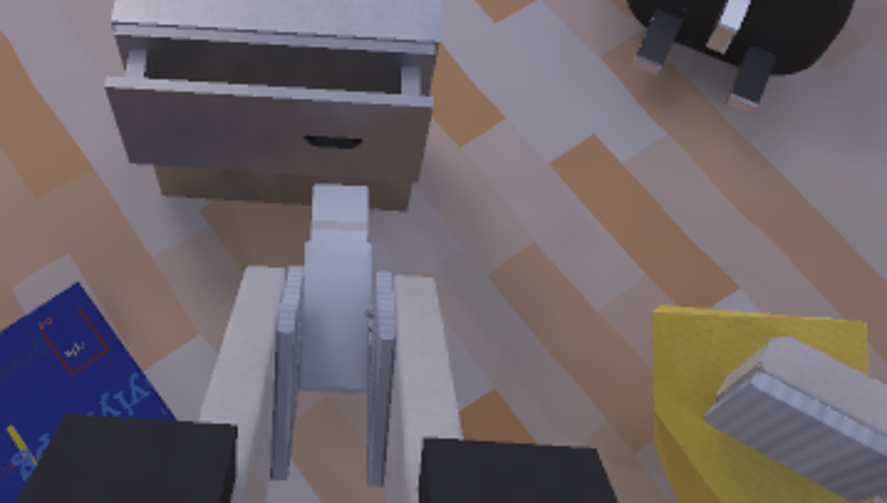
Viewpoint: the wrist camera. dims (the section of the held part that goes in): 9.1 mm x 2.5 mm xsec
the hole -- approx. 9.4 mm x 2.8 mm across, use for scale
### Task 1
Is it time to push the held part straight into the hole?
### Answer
Not yet. Shift the held part 1.8 mm to the left and 0.6 mm toward the viewer. Then guide it straight in.
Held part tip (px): x=340, y=188
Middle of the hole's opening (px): x=333, y=142
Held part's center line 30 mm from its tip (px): x=334, y=362
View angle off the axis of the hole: 60 degrees
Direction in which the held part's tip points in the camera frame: [0.03, -0.92, 0.39]
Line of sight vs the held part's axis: 64 degrees
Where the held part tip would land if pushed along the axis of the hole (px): x=343, y=145
